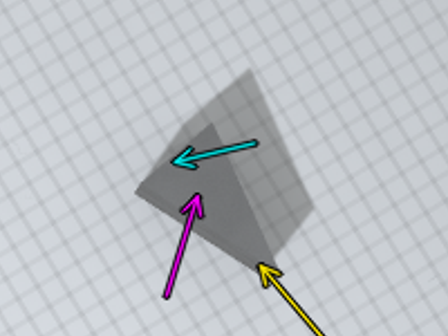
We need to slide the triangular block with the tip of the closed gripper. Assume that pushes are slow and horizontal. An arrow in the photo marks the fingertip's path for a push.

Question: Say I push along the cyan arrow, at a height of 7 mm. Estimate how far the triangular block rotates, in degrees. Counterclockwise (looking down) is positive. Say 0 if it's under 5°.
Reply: 44
